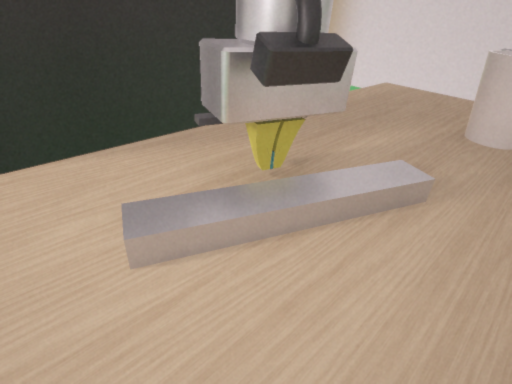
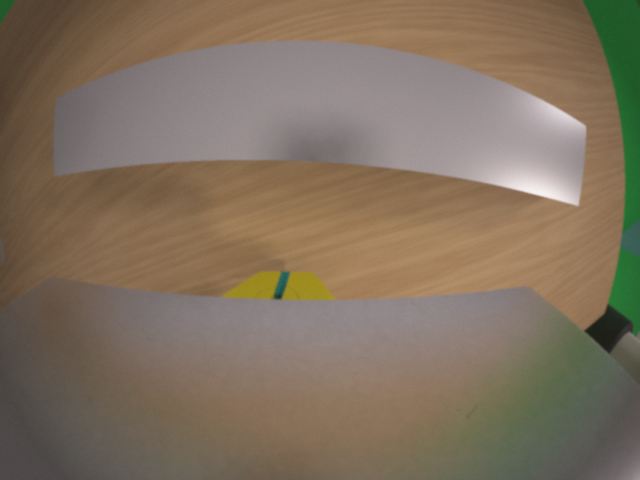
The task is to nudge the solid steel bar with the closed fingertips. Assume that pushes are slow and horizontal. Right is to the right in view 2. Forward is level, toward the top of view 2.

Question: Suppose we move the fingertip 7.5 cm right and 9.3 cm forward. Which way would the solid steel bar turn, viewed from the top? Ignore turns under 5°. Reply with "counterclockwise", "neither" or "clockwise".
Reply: counterclockwise

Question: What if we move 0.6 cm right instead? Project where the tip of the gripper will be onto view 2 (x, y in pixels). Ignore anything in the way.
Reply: (301, 281)
